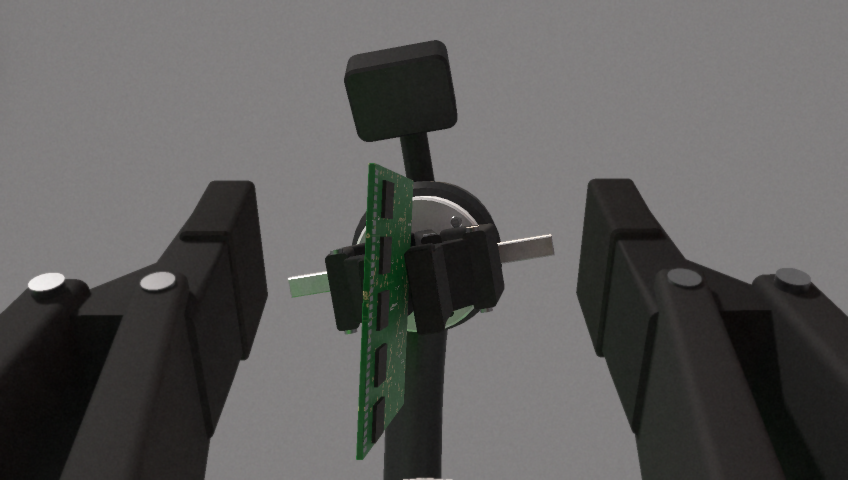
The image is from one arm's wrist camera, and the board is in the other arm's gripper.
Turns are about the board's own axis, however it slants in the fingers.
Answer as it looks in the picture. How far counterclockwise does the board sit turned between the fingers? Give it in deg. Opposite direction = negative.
-11.9
